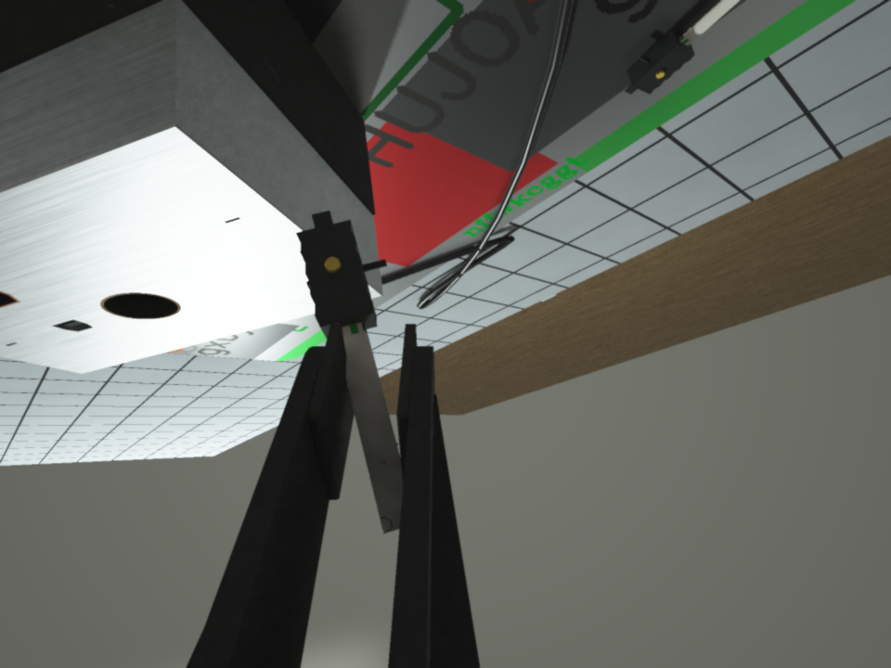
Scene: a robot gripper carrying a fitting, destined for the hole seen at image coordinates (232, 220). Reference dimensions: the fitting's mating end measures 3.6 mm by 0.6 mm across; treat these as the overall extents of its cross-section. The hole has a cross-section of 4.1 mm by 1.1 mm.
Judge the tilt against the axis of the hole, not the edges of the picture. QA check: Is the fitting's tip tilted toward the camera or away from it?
The tip is tilted 3° away from the camera.
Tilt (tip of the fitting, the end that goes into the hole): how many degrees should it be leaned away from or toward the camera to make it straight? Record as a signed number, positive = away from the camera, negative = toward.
-3°
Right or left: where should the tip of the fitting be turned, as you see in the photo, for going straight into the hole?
right
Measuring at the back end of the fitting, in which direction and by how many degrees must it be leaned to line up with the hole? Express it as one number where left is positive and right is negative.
+8°
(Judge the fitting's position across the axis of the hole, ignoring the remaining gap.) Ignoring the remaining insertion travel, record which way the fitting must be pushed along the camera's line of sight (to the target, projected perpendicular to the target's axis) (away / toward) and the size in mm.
Away, 22.6 mm
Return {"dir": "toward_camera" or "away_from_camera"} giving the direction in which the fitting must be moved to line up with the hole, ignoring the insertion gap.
{"dir": "away_from_camera"}
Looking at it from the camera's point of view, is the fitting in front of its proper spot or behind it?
front
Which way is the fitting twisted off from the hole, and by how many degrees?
Clockwise, 19°
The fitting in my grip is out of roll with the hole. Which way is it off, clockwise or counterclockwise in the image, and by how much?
Clockwise, by 19°.
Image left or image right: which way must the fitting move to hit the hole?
Image left
